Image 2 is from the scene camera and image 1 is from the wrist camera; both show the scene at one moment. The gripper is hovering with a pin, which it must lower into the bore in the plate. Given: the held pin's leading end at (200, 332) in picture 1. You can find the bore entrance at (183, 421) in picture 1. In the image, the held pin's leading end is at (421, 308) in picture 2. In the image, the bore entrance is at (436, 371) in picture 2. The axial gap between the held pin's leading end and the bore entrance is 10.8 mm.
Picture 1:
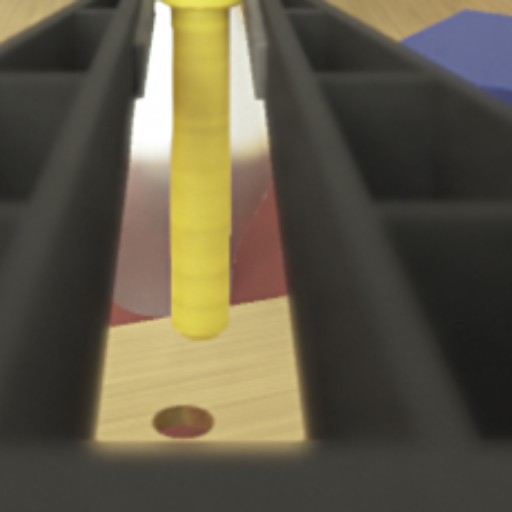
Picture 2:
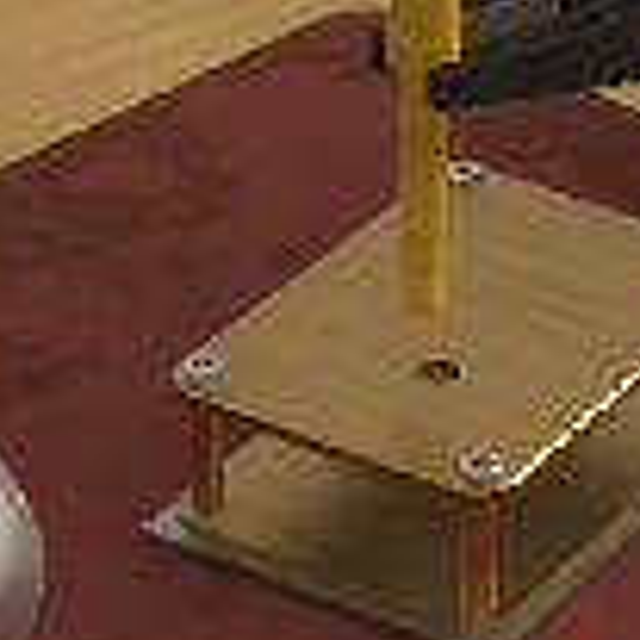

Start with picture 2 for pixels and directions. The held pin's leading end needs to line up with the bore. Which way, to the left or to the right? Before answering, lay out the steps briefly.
Lower end at (421, 308), bore at (436, 371)
Gap along the axis ≈ 10.8 mm
Pushed straight in, it lands at (421, 369)
Its miss has a component of 15.8 px to the left
Scale that way ≈ 6.39 px/mm
Offset = 15.8 / 6.39 = 2.5 mm
=> Right
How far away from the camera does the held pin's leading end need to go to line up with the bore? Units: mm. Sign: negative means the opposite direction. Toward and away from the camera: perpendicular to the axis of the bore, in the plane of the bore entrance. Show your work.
Picture 2: lower end at (421, 308), bore at (436, 371)
Picture 1: lower end at (200, 332), bore at (183, 421)
Let g be the gap along the axis, d the offset away from picture 2's camera, and s the offset to the right in picture 2
s ≈ -2.5 mm
In picture 2 it looks 9.6 mm out along the axis: 0.86 g + 0.51 d = 9.6
In picture 1 it looks 10.1 mm out along the axis: 0.86 g - 0.31 d - 0.41 s = 10.1
Solving: g = 10.8 mm, d = 0.6 mm
=> -0.6
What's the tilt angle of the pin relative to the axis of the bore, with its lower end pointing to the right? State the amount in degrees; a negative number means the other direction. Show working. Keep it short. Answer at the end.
Lower end at (421, 308)
30 mm back along its center line: (423, 130)
If it were straight, that would be at (423, 130)
The difference has a component of 0.0 px to the right
At about 6.71 px/mm, that's 0.0 / 6.71 = 0.0 mm
Its top leans asin(0.0 / 30) = 0° that way
=> 0
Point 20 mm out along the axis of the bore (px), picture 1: (183, 265)
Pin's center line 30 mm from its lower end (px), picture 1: (200, 89)
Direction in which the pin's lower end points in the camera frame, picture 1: [0.00, 0.98, 0.20]
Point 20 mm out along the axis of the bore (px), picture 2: (438, 257)
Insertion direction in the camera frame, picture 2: [-0.03, 0.75, 0.67]
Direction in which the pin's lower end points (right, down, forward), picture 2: [-0.03, 0.74, 0.67]
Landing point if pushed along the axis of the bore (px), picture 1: (200, 414)
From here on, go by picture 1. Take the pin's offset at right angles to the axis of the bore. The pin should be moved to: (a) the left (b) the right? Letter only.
a
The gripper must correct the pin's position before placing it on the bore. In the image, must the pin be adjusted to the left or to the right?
To the left
